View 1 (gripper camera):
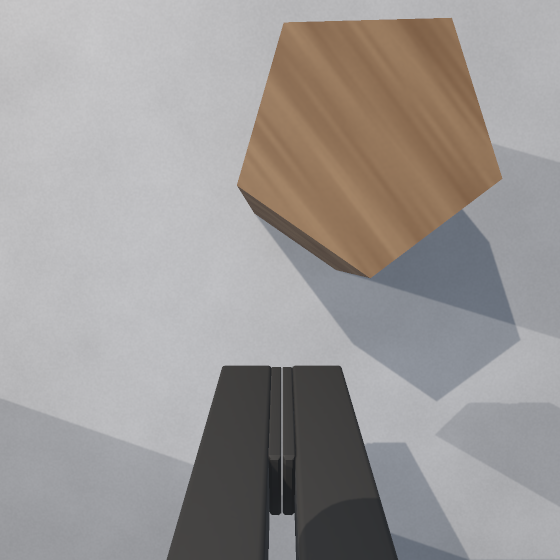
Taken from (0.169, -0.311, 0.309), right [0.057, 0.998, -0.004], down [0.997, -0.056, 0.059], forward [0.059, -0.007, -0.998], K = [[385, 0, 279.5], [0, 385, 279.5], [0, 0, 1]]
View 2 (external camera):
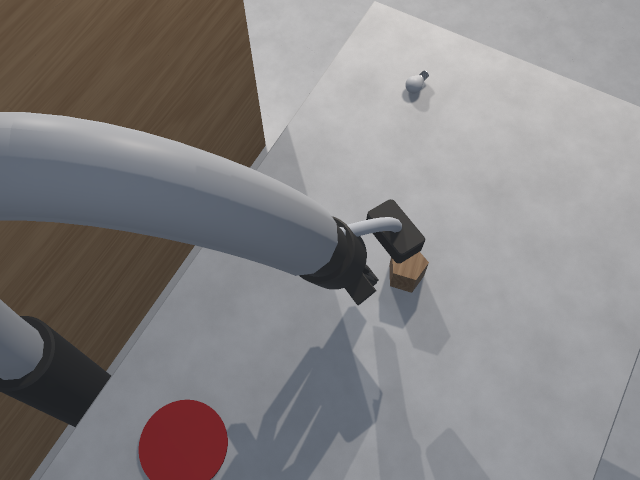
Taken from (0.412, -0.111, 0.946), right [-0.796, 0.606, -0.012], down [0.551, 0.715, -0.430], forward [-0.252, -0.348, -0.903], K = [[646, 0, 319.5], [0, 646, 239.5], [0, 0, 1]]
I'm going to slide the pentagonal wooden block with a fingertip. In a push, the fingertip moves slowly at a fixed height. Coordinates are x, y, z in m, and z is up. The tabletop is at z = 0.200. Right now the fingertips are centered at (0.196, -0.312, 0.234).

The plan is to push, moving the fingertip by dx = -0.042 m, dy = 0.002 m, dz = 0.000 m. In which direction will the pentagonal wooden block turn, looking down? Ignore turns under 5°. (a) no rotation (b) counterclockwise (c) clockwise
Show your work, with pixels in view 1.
The push goes from (281, 392) to (281, 180).
In view 1, it goes mostly up.
The center of mass is at (347, 167). Projected to the push's height, it's at (358, 152).
The push's line passes left of the center of mass.
Pushing up, left of the center of mass, turns it clockwise.
Answer: c

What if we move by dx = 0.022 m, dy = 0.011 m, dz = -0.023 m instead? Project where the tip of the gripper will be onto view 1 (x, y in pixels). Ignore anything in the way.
(330, 440)

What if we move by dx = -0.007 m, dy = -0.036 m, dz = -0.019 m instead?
(133, 346)
